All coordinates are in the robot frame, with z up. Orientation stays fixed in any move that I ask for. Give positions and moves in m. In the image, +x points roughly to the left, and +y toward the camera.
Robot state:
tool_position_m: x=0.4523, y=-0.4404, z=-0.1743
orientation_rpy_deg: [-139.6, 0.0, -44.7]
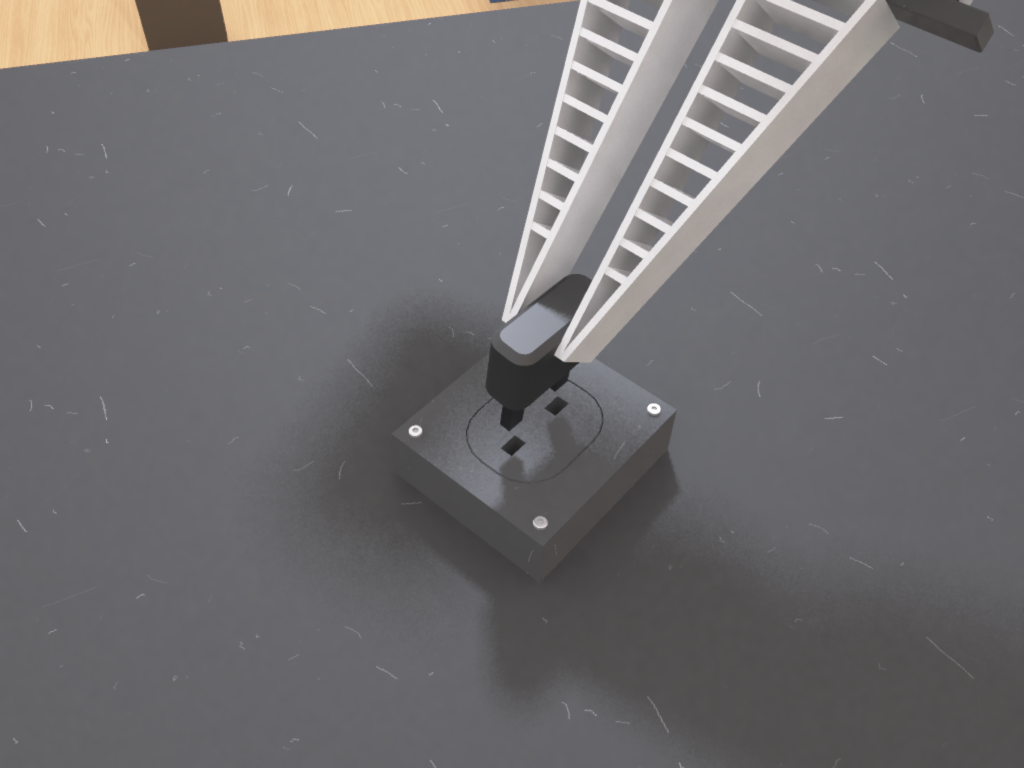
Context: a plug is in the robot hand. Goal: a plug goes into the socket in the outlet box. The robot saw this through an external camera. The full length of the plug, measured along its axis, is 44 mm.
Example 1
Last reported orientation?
[-139.6, 0.0, -44.7]

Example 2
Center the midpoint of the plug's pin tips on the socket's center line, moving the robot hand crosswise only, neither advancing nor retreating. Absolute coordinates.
x=0.4516, y=-0.4392, z=-0.1743
